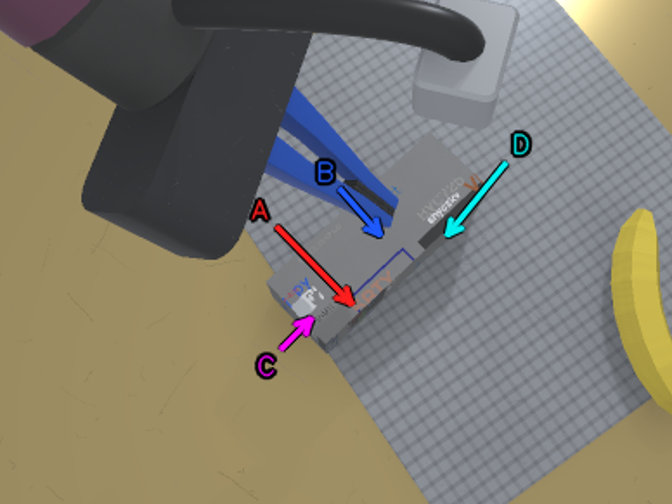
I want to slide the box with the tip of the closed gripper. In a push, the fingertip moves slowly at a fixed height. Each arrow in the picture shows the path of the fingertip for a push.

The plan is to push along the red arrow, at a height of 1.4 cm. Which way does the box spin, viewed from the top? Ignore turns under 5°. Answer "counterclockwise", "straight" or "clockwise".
counterclockwise
